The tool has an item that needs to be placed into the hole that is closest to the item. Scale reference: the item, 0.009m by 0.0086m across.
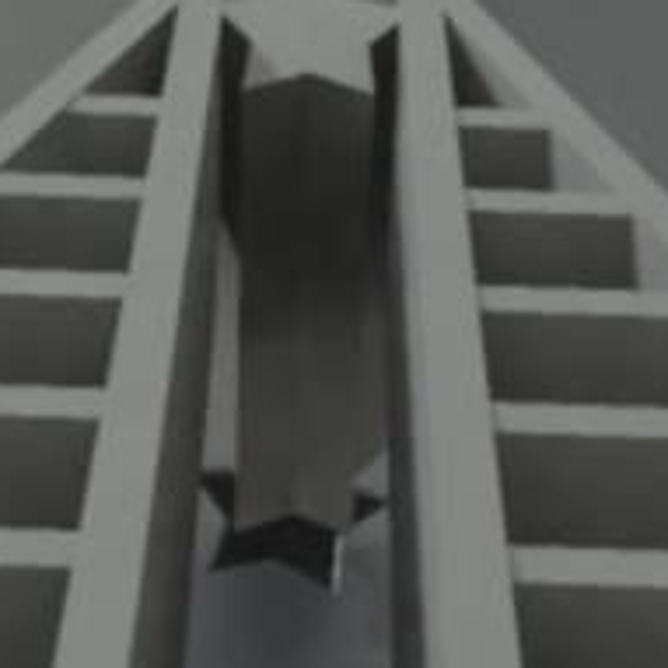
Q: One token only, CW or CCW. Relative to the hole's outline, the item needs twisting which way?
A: CW
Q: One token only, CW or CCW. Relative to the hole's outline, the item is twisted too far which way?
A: CCW
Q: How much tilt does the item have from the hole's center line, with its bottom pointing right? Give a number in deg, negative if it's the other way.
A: 0
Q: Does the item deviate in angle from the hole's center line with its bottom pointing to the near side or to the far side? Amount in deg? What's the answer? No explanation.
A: 2° to the far side
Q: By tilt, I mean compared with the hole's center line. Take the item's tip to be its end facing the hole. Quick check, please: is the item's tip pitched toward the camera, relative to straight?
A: No
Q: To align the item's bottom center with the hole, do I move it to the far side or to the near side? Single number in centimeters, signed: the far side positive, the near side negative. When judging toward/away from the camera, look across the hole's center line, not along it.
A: 0.07
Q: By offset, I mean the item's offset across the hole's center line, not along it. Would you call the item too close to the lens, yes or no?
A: Yes
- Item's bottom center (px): [295, 469]
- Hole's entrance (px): [286, 510]
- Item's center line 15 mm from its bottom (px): [302, 257]
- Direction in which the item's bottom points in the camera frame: [-0.03, 0.81, 0.59]
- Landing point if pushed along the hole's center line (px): [293, 522]
